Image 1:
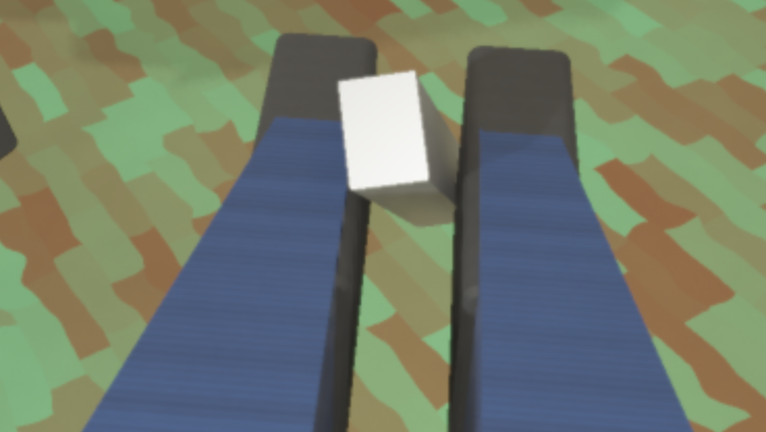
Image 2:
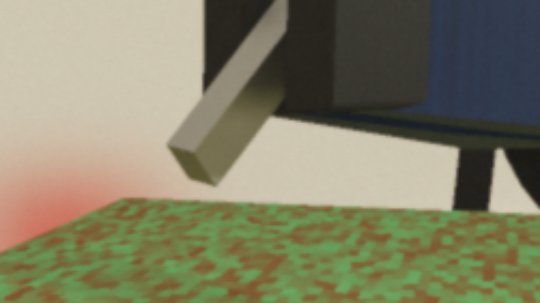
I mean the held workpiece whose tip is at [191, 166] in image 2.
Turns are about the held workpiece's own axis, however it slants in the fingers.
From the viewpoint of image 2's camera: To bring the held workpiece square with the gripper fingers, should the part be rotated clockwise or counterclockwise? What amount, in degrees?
counterclockwise, 11°
